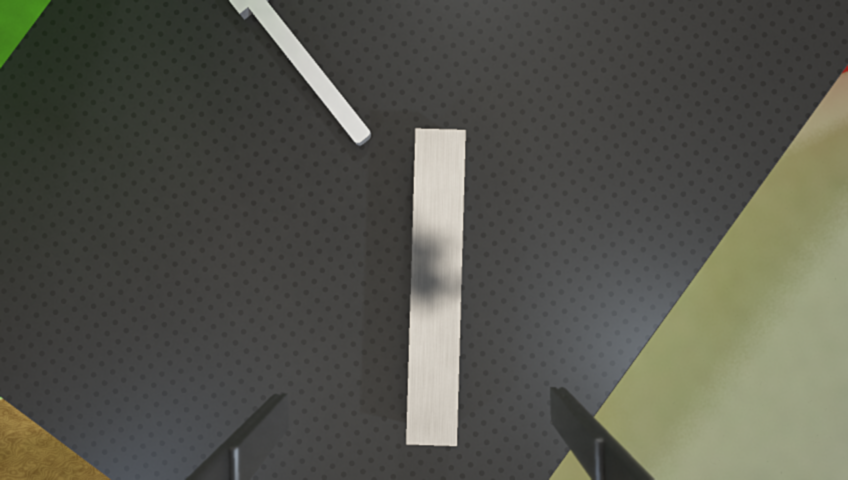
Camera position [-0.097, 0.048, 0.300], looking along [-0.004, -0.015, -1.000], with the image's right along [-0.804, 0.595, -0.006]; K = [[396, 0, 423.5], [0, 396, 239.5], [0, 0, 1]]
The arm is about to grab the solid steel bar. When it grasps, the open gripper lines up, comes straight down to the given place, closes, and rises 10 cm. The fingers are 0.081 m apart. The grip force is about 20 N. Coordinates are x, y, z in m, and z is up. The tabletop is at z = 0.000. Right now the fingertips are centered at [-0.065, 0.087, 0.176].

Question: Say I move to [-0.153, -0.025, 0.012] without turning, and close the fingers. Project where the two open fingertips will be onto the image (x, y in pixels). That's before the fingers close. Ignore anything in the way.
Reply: [373, 122] and [484, 119]

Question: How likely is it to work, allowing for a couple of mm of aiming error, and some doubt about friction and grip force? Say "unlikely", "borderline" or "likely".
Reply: unlikely

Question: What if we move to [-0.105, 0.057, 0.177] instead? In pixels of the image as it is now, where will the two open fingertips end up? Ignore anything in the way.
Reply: [334, 257] and [595, 250]

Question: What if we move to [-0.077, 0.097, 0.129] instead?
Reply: [364, 367] and [552, 363]

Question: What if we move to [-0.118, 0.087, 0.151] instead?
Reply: [425, 298] and [641, 293]
